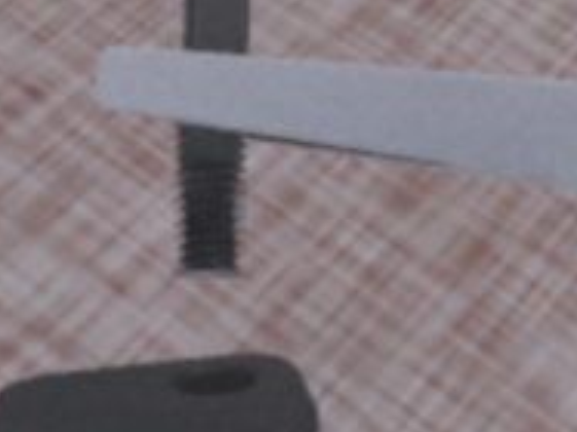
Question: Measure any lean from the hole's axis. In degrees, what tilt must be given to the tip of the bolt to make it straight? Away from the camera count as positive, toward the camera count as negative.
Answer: +15°

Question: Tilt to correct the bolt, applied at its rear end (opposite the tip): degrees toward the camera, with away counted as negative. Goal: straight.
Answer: 15°

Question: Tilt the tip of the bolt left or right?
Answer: Right

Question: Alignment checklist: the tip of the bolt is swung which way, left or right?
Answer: left
